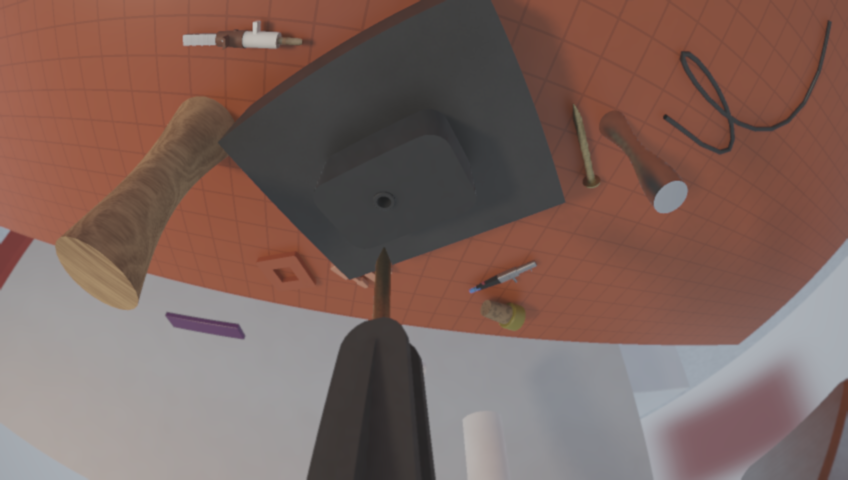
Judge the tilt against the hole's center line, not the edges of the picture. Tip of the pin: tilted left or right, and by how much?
Left by 2.0°
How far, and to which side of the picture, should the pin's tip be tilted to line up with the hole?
2.0° to the right
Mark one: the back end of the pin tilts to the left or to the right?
right
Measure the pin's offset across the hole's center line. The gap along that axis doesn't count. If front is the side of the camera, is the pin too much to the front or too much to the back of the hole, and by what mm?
Too much to the back, 3 mm.
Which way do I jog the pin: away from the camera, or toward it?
toward
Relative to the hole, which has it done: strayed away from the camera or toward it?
away
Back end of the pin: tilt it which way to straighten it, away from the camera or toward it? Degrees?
Away from the camera, 4.8°
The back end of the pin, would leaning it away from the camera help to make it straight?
Yes
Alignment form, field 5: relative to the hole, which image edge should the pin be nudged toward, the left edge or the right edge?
Left edge
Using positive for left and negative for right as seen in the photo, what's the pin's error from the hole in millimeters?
-2 mm
